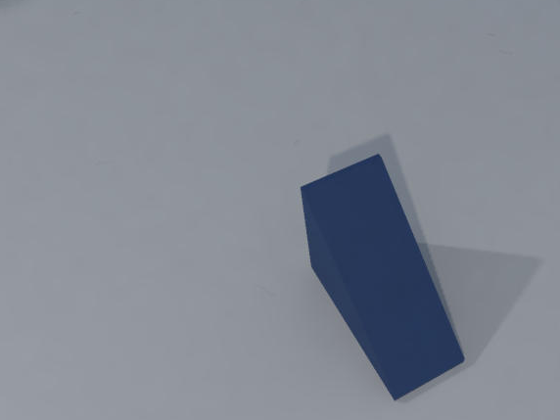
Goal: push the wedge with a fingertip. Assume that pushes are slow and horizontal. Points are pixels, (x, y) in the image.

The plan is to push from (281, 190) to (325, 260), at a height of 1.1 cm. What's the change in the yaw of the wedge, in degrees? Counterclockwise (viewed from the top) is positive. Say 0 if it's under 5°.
9
